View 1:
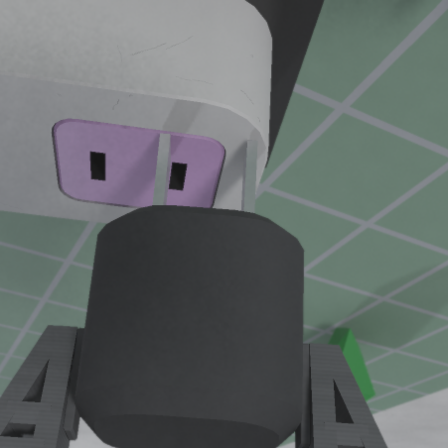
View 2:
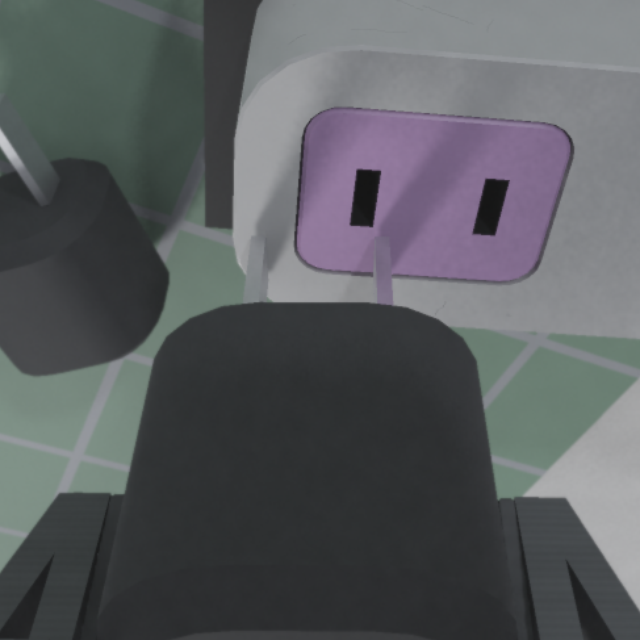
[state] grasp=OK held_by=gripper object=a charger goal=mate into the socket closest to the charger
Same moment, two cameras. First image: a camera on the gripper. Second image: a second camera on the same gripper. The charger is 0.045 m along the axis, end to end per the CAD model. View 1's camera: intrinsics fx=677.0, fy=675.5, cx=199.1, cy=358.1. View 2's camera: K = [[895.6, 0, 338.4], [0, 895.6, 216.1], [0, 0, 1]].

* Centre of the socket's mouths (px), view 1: (138, 171)
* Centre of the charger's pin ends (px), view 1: (208, 148)
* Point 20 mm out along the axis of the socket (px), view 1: (124, 283)
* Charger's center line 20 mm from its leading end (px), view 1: (199, 266)
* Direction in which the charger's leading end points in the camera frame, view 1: [0.07, -0.93, 0.36]
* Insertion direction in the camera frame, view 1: [0.07, -0.93, 0.36]
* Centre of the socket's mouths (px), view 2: (428, 203)
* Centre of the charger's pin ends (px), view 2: (320, 256)
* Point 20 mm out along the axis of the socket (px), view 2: (445, 352)
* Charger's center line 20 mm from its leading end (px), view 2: (316, 408)
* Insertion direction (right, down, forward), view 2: [0.00, -0.63, 0.78]
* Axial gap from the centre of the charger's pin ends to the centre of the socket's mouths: 0.2 mm
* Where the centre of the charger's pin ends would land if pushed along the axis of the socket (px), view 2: (320, 255)
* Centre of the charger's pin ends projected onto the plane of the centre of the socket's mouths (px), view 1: (208, 148)
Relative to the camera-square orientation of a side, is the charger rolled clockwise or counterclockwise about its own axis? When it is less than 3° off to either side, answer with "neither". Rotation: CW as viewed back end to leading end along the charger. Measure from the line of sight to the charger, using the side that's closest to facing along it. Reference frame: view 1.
neither
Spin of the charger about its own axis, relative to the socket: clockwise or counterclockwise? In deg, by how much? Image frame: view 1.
5° counterclockwise
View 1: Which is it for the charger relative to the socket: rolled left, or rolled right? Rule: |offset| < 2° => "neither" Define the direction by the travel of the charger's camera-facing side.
Left
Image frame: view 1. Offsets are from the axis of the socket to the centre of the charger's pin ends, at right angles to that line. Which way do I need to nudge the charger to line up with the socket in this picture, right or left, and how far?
Left, 10.4 mm
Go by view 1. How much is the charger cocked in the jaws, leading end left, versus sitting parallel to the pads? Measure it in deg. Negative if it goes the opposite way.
0
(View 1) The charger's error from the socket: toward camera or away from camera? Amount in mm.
Toward camera, 7.8 mm.
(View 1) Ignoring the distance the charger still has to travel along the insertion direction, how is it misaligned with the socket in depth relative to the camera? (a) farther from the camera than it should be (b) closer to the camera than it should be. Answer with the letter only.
b
